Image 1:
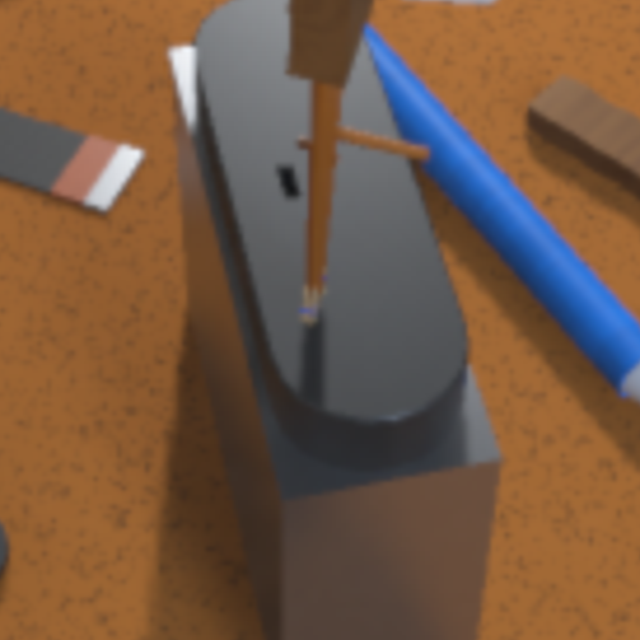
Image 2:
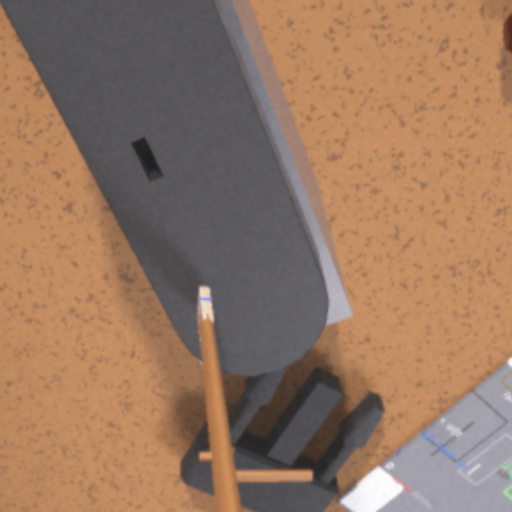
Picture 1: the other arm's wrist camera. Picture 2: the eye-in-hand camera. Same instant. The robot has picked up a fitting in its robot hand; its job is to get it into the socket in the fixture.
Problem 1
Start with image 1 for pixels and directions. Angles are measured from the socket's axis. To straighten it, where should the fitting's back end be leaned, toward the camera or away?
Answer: It should be leaned away from the camera.
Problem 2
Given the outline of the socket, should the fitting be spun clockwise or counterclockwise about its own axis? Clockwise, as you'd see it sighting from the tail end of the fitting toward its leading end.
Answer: counterclockwise
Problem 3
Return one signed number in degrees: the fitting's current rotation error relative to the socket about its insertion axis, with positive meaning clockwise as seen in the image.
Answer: 28
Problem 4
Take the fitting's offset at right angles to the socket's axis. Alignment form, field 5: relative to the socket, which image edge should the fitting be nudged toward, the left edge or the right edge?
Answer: Left edge
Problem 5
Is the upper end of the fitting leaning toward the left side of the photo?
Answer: No
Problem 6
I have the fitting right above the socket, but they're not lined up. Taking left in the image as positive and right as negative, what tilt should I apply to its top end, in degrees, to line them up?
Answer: 2°
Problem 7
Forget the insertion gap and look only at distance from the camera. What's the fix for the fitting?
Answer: Move it away from the camera.
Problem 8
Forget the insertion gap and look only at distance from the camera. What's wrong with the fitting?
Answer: Too close to the camera.
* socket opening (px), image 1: (288, 181)
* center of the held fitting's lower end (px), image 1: (313, 310)
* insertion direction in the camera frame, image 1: [-0.04, 0.68, 0.73]
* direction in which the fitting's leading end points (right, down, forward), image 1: [-0.07, 0.57, 0.82]
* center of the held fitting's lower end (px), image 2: (202, 297)
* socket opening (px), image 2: (147, 159)
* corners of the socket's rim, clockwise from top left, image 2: (130, 142), (144, 136), (163, 176), (149, 182)
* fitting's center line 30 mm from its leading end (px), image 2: (220, 447)
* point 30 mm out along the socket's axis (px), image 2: (139, 269)
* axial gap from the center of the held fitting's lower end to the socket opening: 0 mm
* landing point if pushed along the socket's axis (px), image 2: (202, 296)
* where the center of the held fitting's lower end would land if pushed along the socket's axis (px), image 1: (313, 313)
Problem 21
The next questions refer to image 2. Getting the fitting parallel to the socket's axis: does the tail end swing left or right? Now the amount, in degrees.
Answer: left, 3°
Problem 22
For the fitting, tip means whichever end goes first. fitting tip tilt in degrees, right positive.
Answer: -3
